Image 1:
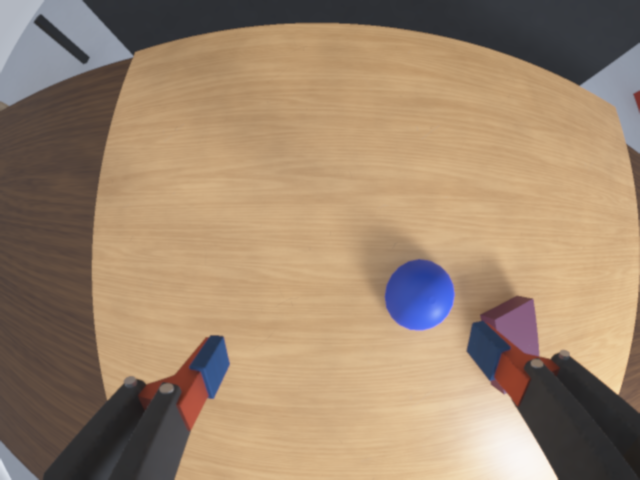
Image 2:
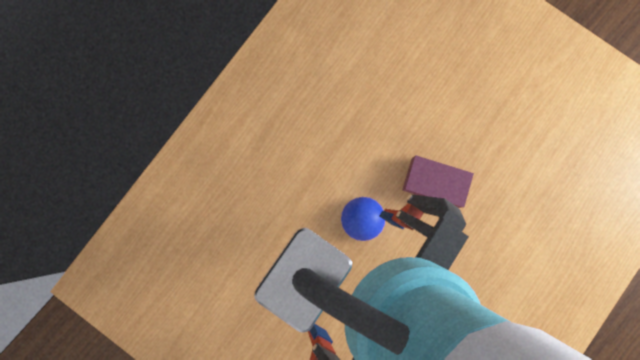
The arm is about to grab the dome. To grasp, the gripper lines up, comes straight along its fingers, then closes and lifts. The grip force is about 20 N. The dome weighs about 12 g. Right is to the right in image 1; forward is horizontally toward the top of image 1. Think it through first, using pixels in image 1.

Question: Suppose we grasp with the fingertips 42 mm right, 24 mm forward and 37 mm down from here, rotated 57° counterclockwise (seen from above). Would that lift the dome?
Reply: Open fingertips: (372, 360) and (462, 202)
Their height above the table: 14 mm
Way in: clear.
The fingers overlap it by 9 mm from their tips.
They meet a corner or a slope.
That's too steep for friction to hold.
Answer: No.
